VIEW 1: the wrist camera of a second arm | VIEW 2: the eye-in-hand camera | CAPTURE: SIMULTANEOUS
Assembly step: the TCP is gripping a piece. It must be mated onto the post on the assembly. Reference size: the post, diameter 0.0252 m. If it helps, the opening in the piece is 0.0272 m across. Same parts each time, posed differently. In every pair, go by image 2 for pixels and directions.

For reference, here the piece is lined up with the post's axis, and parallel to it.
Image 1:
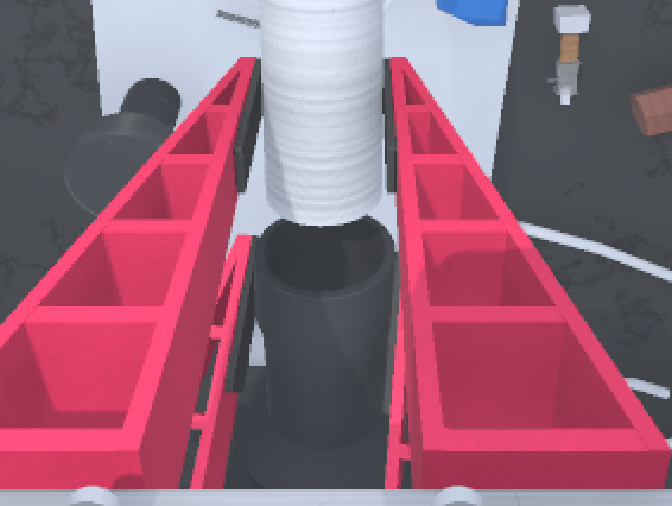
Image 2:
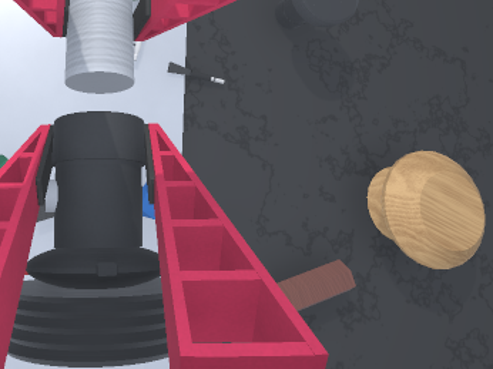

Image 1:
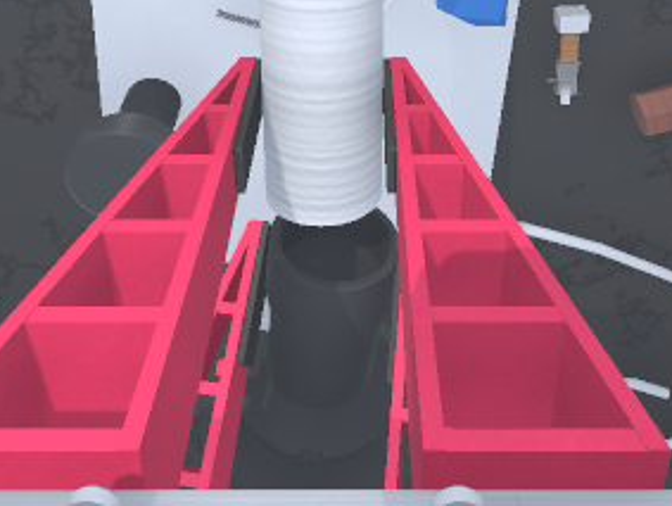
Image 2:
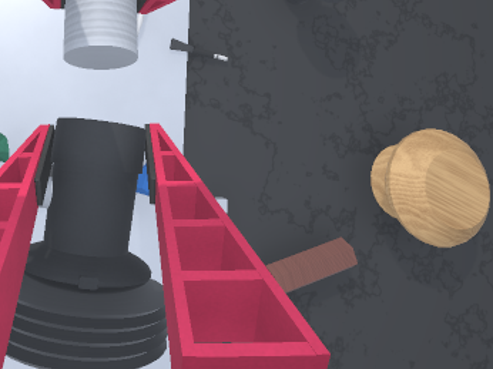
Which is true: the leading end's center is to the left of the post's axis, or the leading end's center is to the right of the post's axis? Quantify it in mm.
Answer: right, 0.6 mm
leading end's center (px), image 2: (102, 124)
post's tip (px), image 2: (100, 58)
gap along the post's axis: 20.2 mm

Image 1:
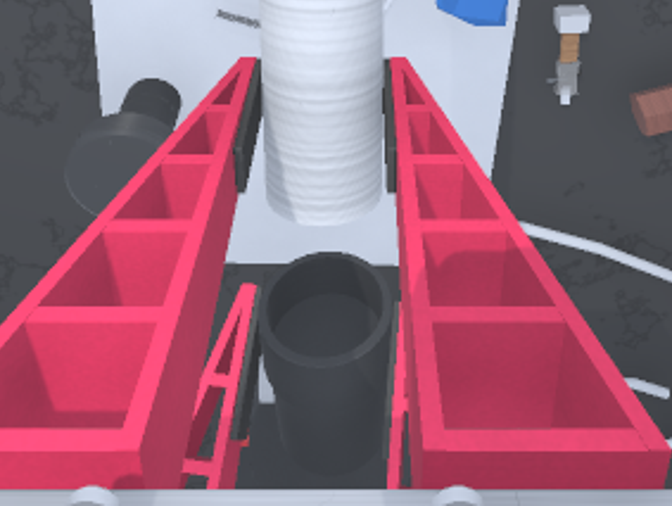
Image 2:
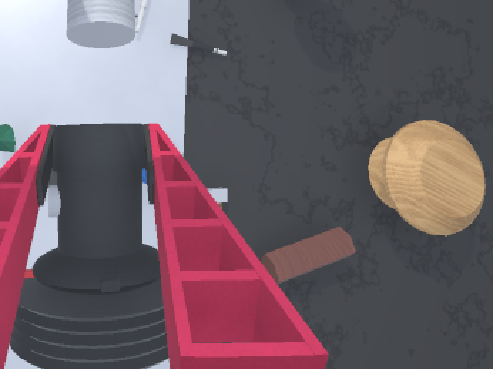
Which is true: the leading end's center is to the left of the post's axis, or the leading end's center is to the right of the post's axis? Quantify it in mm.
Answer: left, 0.7 mm
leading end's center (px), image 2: (98, 125)
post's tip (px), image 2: (101, 35)
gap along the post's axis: 32.1 mm
